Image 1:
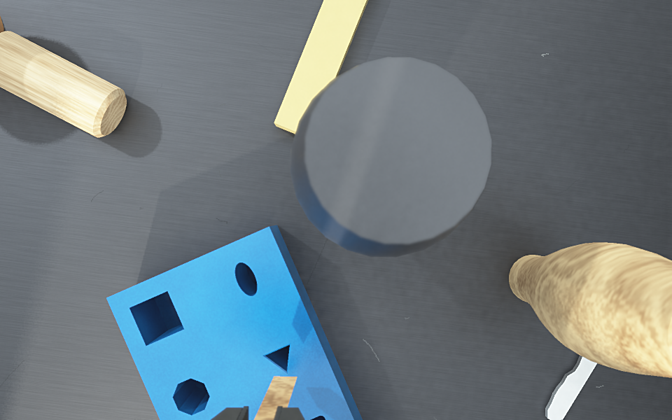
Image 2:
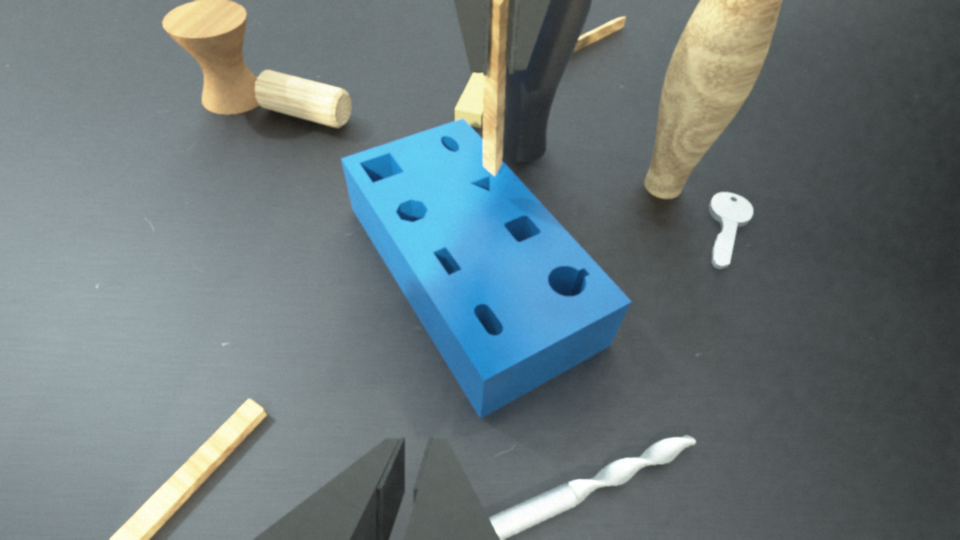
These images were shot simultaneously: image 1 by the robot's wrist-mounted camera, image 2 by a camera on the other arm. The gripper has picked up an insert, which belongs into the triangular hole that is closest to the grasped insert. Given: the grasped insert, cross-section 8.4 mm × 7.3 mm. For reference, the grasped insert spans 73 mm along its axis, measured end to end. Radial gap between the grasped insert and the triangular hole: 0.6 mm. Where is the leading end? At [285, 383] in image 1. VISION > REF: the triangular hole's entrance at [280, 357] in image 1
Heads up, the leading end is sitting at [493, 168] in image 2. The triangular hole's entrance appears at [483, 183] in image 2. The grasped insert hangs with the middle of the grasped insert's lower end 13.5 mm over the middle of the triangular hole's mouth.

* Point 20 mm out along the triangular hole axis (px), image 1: [275, 371]
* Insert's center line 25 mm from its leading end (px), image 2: [494, 121]
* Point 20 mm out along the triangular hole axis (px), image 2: [485, 148]
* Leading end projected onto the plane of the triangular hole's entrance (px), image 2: [491, 191]
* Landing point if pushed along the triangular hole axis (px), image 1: [288, 373]
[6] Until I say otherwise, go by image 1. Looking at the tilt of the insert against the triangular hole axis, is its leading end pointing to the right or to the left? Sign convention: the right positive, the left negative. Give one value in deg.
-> +2.3
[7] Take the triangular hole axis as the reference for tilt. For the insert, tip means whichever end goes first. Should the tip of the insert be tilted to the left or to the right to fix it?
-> The tip should be tilted to the left.
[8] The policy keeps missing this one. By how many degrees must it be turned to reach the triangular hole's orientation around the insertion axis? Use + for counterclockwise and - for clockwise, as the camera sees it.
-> 23.7°
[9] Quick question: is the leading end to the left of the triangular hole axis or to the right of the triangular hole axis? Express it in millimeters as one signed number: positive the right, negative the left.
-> +3
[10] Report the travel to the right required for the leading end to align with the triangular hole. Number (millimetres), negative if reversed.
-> -3
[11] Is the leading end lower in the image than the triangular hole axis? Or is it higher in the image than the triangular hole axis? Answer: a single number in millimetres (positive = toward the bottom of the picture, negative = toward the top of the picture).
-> +6
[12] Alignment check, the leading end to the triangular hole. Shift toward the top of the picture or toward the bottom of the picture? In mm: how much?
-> 6 mm up
